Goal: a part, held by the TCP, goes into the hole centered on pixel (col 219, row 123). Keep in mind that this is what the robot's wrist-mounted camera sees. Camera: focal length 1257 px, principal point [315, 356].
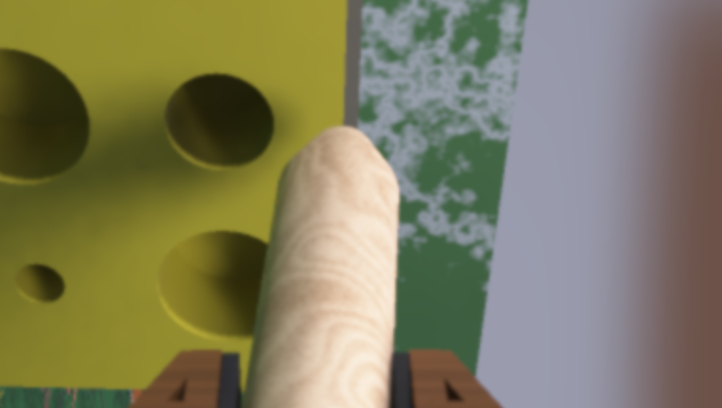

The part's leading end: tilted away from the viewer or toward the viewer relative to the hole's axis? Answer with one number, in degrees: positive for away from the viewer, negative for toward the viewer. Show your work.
If it were straight, the part would be seen about 31° from end-on
It's seen about 33° from end-on
Its back end leans 33 - 31 = 2° away from the viewer, so its leading end points toward the viewer
So: -2
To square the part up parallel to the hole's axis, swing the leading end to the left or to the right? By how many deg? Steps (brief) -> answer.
Leading end at [341, 152]
30 mm back along its center line: [327, 295]
If it were straight, that would be at [340, 289]
The difference has a component of 11.8 px to the left
At about 8.66 px/mm, that's 11.8 / 8.66 = 1.4 mm
Its back end leans asin(1.4 / 30) = 3° that way, so its leading end points to the right
So: left, 3 degrees
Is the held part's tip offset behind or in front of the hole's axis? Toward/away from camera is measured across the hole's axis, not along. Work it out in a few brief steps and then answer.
Leading end at [341, 152], hole at [219, 123]
Gap along the axis ≈ 12.8 mm
Pushed straight in, it lands at [342, 105]
Its miss has a component of 29.0 px toward the viewer
Scale that way ≈ 6.24 px/mm
Offset = 29.0 / 6.24 = 4.6 mm
So: in front
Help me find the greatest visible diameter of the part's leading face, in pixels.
62 px
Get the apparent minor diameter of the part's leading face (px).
52 px
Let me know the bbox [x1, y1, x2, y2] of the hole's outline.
[164, 73, 273, 169]
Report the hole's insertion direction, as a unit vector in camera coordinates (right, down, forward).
[0.02, -0.65, 0.76]
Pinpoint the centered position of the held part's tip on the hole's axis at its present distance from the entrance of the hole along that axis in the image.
[211, 170]
